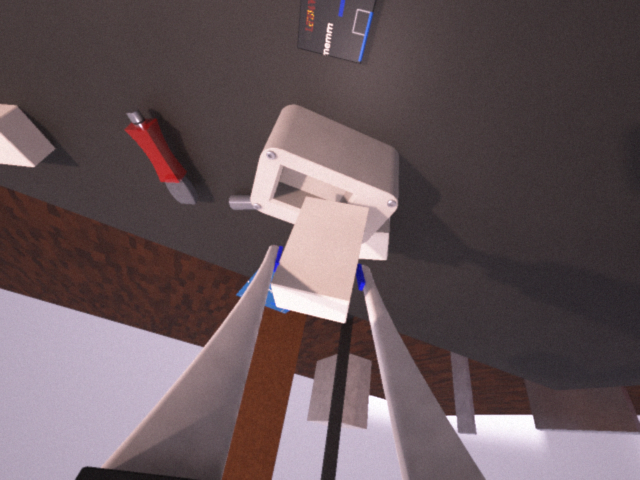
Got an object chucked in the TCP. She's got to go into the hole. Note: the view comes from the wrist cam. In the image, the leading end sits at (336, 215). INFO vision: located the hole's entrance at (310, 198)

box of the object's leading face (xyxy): [307, 196, 367, 232]
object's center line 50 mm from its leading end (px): (315, 284)
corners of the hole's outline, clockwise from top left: (282, 168), (352, 196), (334, 224), (272, 200)
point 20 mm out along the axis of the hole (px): (303, 223)
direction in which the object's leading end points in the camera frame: [0.25, -0.76, 0.60]
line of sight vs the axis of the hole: 46.9°
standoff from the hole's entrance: 3.1 mm
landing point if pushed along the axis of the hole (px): (336, 211)
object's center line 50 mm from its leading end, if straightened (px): (322, 287)

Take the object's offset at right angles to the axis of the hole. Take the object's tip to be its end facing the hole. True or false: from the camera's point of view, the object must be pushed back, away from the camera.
False

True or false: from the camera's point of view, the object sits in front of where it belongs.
False

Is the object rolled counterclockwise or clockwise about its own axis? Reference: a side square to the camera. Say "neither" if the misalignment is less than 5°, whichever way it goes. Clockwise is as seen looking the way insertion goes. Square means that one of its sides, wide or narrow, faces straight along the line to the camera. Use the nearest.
counterclockwise

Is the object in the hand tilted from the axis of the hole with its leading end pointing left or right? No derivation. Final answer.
right

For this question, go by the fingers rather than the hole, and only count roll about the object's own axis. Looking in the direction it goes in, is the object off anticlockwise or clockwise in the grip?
anticlockwise

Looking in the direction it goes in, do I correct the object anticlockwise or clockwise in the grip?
clockwise

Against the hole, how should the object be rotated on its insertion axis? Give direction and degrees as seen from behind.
Clockwise 19.9°
